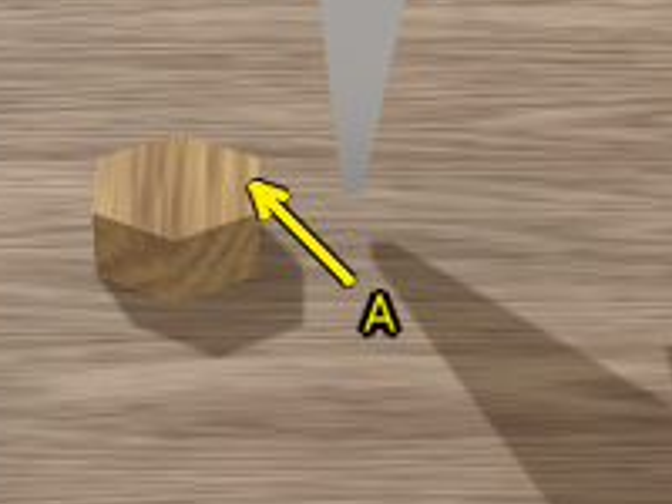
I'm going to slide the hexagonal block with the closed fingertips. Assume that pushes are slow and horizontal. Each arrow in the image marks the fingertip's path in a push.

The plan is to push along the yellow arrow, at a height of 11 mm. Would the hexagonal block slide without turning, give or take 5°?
No.
